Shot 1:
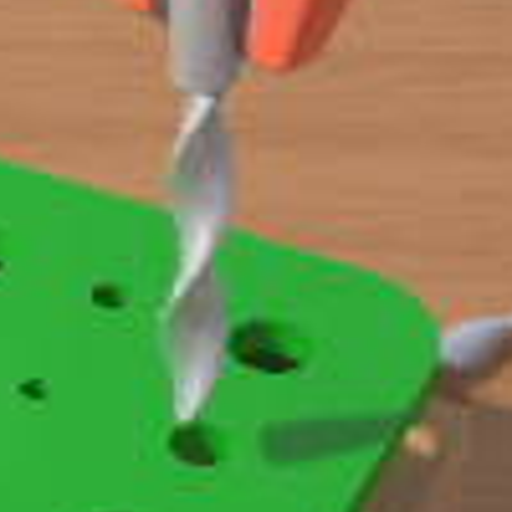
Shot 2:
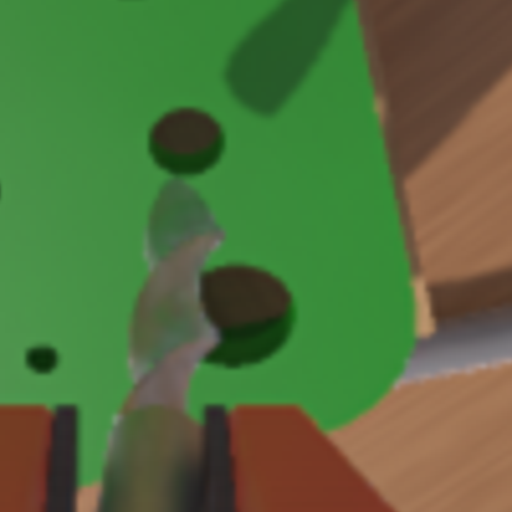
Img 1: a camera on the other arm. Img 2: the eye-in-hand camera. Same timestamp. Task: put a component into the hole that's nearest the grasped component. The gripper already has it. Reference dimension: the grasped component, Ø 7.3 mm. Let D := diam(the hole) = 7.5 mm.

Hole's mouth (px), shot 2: [186, 142]
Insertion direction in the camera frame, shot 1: [-0.04, 0.77, 0.63]
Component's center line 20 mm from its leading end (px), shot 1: [196, 246]
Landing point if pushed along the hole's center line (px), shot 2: [187, 170]
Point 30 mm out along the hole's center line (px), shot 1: [221, 225]
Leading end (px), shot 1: [189, 404]

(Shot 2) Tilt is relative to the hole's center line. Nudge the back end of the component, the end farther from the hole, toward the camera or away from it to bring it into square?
Away from it
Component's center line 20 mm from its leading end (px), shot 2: [176, 312]
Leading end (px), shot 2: [189, 207]
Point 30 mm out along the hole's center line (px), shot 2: [196, 308]
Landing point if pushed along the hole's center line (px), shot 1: [185, 457]
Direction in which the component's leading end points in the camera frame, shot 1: [-0.01, 0.83, 0.55]

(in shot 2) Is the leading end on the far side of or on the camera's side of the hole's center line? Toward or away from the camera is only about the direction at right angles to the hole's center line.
Far side

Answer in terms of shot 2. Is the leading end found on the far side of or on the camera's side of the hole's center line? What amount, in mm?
3.1 mm to the far side
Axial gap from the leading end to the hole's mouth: 7.6 mm
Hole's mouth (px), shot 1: [201, 444]

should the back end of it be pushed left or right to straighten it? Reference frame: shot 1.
right

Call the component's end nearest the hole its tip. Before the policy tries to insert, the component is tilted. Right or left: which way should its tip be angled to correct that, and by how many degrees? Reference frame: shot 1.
Left, 2 degrees
